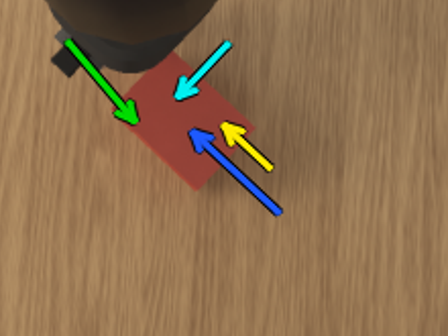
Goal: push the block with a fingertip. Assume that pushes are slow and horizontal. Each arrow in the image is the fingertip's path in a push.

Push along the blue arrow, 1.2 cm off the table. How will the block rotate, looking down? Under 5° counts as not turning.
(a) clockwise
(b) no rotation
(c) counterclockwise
b
